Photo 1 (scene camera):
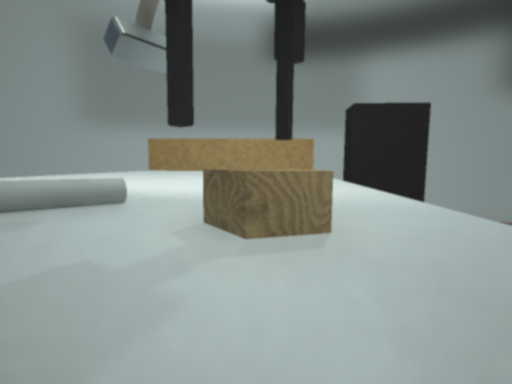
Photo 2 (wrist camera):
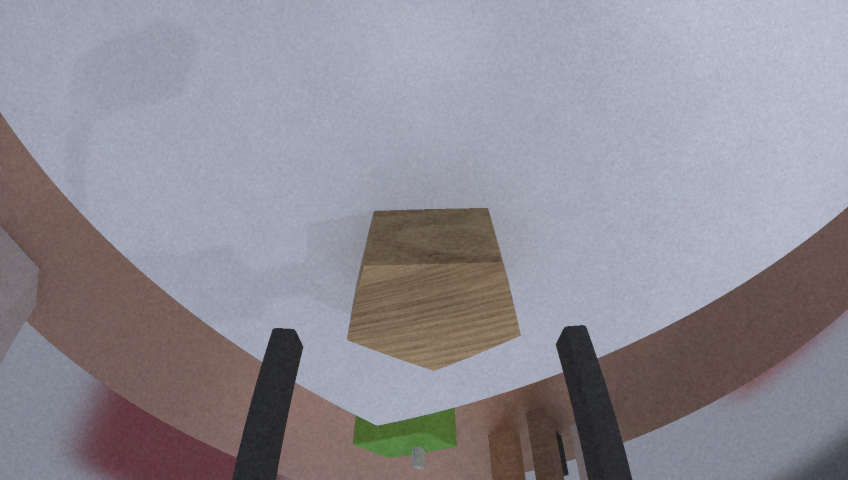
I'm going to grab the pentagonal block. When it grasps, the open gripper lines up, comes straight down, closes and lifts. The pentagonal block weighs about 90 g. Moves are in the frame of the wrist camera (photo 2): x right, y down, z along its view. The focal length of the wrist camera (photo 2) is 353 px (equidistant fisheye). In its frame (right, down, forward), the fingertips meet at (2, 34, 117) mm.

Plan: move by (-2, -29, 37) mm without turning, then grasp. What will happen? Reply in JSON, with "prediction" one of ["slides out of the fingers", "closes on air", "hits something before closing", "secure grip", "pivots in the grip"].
{"prediction": "secure grip"}

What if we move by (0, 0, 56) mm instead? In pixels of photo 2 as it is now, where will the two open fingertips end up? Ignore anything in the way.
(337, 308) and (518, 306)

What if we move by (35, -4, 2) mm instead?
(397, 327) and (634, 315)

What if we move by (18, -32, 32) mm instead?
(364, 246) and (571, 244)
